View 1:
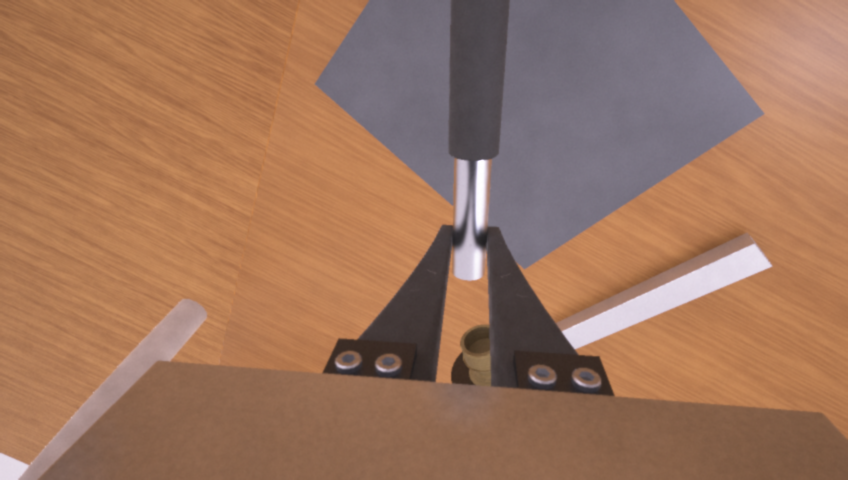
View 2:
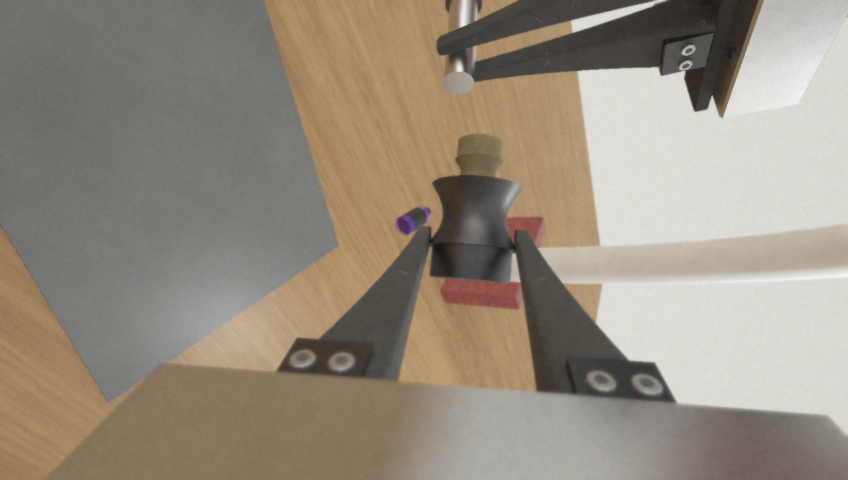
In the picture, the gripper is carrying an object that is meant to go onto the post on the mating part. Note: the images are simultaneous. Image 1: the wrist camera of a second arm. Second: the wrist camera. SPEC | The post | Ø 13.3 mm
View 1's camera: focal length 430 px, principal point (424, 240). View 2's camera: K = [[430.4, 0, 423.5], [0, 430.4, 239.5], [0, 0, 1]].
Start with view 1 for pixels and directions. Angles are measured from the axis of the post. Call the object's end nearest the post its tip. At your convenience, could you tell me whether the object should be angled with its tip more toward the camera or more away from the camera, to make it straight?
Away
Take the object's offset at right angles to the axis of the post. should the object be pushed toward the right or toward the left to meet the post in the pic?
toward the left
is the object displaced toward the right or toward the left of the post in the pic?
toward the right
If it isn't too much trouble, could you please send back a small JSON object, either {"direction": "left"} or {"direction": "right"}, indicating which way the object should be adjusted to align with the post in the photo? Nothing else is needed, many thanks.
{"direction": "left"}
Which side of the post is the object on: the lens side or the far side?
the lens side
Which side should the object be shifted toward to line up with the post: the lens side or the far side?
the far side
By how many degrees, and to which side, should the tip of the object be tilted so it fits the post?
16° to the right
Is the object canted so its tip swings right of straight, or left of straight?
Left
